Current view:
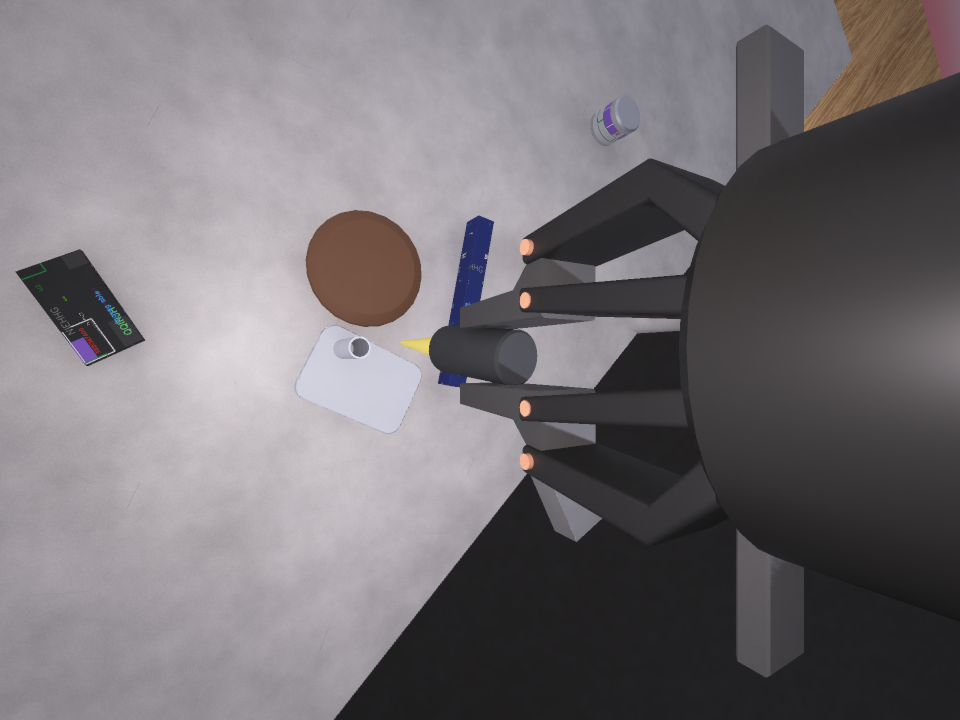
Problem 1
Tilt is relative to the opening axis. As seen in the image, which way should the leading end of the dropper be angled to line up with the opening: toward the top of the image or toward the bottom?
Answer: bottom
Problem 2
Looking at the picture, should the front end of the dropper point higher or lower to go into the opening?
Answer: lower
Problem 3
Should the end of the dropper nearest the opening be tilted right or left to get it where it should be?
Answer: right
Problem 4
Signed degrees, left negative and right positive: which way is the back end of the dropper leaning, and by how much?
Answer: +7.5°
